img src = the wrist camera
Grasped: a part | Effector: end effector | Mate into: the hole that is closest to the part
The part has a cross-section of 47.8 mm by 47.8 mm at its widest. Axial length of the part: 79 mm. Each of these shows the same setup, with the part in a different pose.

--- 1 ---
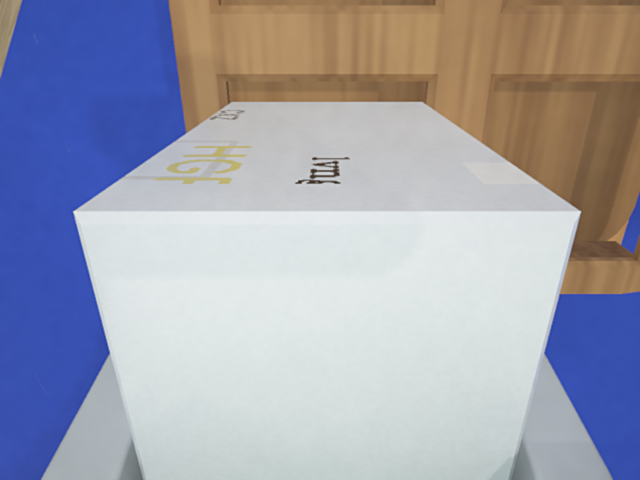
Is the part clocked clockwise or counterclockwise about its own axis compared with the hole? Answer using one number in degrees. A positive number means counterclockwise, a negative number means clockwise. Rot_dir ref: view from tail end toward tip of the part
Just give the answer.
0.0
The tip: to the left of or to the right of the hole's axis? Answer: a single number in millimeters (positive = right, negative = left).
0
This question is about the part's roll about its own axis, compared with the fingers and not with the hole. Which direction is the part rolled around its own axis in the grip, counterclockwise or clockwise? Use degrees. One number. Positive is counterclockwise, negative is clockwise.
0.0
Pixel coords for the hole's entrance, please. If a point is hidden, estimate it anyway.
(327, 181)

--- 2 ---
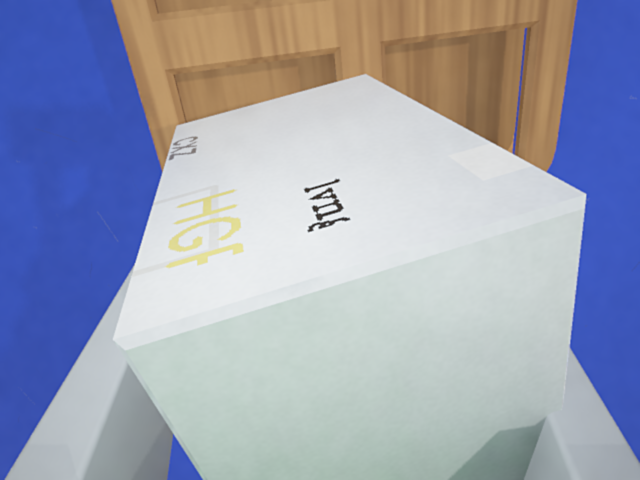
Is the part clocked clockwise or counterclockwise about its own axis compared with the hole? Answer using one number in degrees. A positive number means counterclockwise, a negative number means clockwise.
6.5
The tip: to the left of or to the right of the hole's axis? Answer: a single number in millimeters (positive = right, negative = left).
5
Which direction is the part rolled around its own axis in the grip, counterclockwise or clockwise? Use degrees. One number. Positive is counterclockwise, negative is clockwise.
12.3
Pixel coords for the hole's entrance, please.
(269, 144)

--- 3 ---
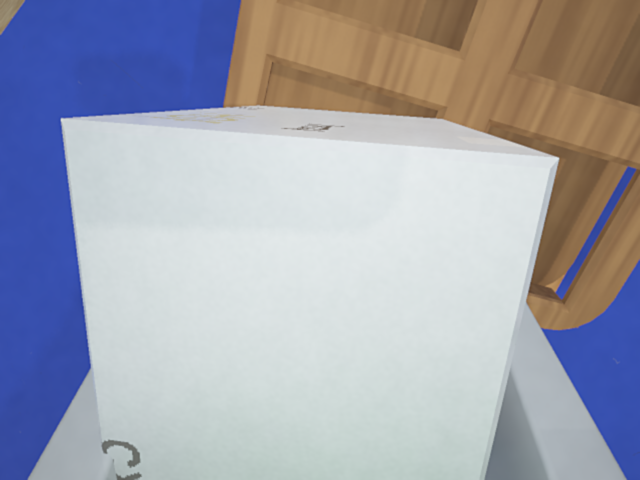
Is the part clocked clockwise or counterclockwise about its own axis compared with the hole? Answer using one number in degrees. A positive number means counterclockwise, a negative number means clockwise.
11.8
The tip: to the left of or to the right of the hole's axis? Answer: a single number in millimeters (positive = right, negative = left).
3
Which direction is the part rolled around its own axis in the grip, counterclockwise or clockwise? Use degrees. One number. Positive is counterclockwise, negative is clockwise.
-3.8
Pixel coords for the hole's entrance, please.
(333, 170)
